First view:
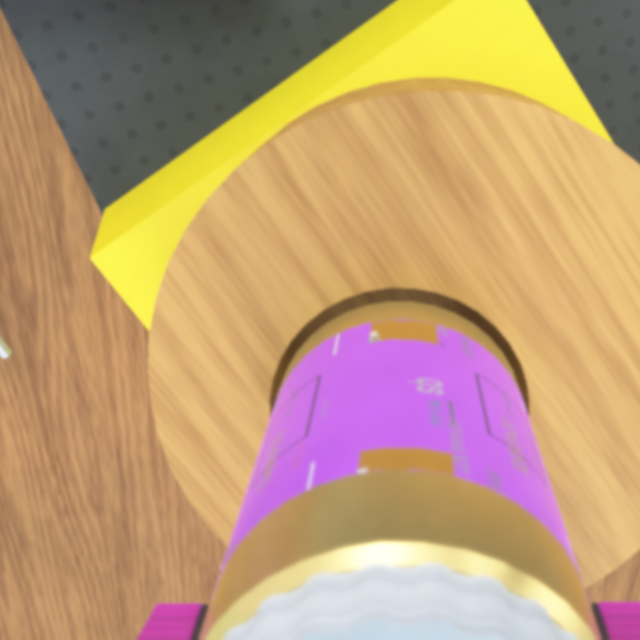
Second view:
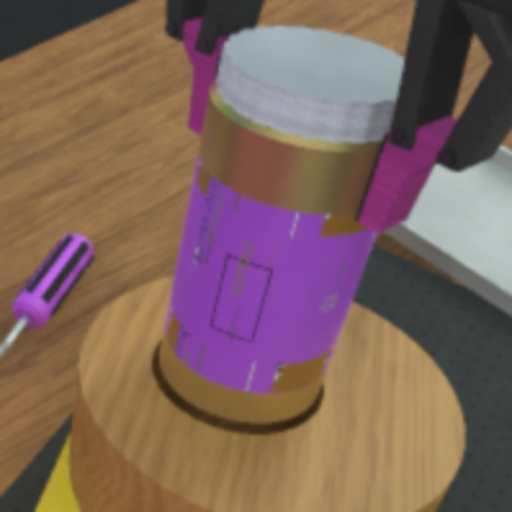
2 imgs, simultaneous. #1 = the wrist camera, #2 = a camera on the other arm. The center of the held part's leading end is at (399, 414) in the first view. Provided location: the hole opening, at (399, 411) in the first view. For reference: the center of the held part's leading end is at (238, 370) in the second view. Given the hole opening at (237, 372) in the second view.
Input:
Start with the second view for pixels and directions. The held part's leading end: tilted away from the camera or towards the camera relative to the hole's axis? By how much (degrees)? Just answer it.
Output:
0°
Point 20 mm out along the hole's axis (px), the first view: (399, 446)
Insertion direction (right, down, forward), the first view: [0.00, -0.29, 0.96]
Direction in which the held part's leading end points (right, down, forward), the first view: [0.00, -0.29, 0.96]
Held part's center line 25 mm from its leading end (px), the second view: (251, 320)
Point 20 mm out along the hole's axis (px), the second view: (248, 333)
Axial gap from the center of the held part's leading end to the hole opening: 1 mm
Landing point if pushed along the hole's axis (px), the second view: (237, 372)
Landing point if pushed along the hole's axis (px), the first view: (399, 411)
